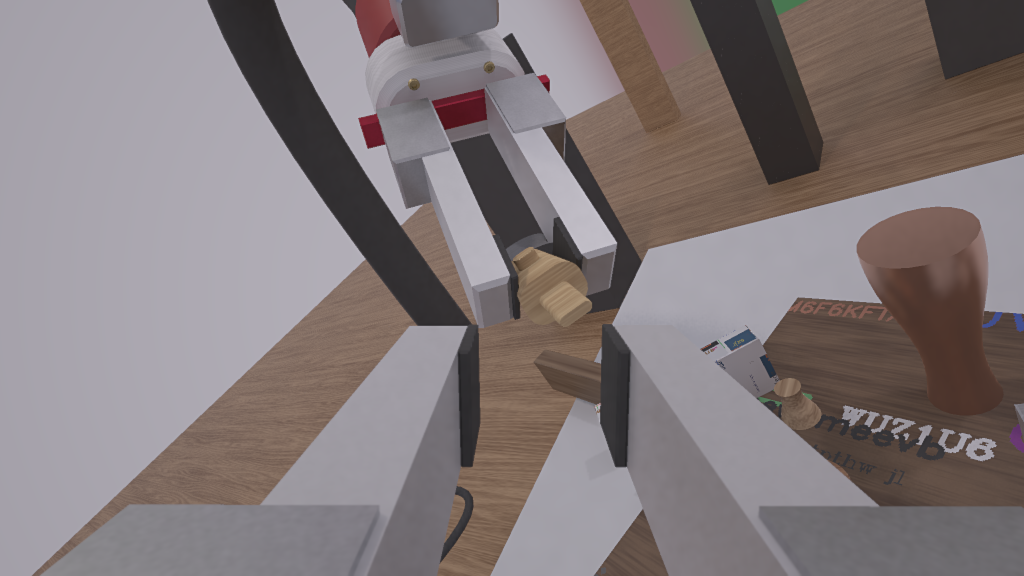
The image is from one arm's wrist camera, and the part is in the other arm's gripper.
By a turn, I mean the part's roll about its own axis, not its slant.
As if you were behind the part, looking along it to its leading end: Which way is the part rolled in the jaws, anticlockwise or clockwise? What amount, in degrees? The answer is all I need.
20 deg clockwise
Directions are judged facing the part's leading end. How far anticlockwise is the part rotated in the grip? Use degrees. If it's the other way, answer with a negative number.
+20
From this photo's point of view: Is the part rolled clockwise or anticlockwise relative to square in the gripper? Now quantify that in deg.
20 deg anticlockwise
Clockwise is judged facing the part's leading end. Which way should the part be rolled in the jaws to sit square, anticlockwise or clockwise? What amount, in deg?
20 deg clockwise
